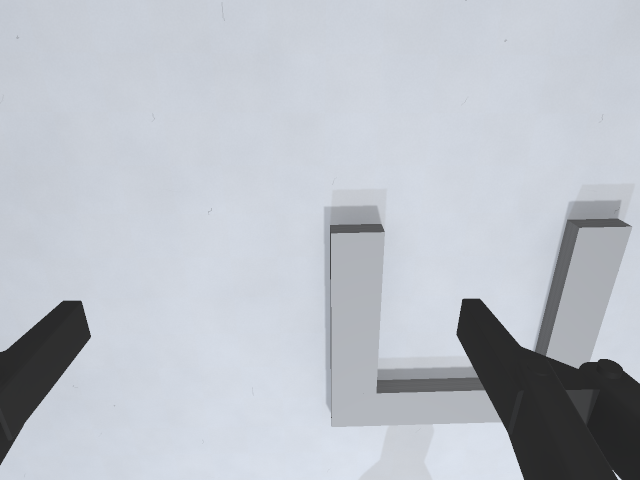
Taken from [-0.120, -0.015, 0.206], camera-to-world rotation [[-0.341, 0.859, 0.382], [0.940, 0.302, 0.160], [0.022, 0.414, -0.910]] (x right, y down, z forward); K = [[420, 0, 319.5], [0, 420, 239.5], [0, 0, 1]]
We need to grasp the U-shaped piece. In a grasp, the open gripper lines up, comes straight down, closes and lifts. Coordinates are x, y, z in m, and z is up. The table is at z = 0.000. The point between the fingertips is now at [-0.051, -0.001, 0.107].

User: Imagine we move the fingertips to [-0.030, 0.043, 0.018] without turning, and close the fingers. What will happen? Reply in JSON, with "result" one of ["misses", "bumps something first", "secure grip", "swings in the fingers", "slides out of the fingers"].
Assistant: {"result": "misses"}

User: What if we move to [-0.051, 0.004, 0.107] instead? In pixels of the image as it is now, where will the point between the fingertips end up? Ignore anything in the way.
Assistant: [289, 322]

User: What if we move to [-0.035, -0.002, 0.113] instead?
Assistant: [251, 374]
